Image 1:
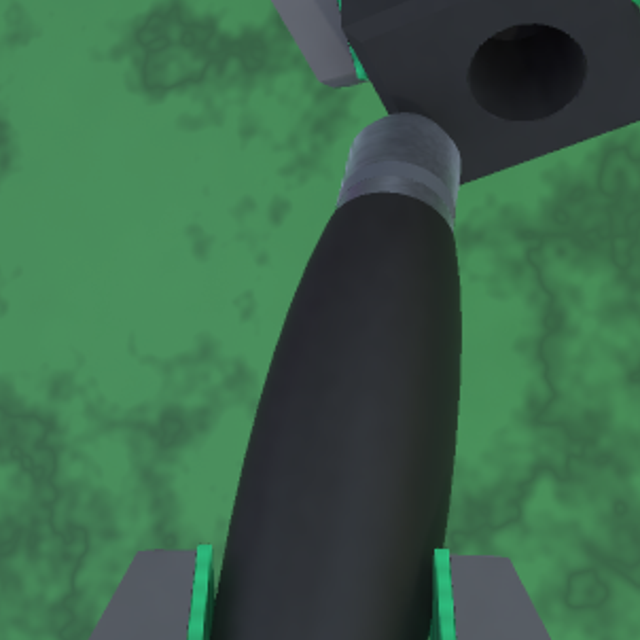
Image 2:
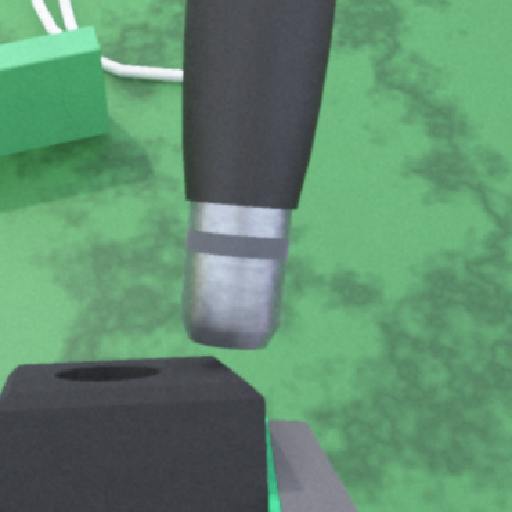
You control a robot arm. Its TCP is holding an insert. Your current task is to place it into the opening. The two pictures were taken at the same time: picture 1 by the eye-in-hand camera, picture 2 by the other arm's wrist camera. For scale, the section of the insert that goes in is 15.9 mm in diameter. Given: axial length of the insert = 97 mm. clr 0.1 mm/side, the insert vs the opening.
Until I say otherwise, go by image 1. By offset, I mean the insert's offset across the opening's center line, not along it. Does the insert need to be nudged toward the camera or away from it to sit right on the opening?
Toward it

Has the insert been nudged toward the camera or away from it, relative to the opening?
Away from it

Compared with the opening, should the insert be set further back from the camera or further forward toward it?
Further forward

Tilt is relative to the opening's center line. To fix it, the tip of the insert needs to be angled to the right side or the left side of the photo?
It needs to be angled to the left side.

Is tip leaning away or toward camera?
away

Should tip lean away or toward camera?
toward

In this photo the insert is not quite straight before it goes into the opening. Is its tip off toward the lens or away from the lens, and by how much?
Away from the lens, 3°

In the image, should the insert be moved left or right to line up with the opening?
Right

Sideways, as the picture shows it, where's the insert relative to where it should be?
Too far left

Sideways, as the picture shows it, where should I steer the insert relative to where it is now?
Further right
